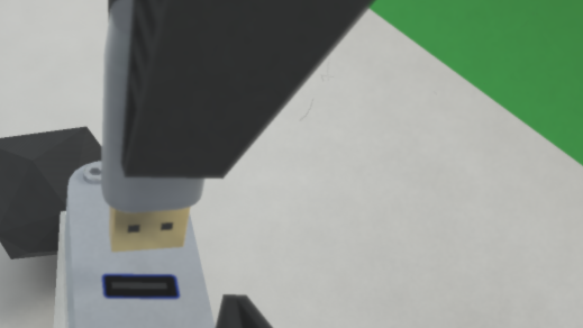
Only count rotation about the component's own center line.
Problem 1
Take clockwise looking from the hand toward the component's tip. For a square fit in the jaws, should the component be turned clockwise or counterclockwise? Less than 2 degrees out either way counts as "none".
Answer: none
